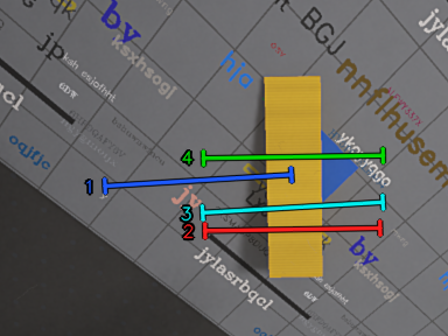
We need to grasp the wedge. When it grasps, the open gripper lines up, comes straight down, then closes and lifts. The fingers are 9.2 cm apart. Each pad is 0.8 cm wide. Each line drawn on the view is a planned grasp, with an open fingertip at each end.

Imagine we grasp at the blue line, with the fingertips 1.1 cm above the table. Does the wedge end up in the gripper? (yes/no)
no
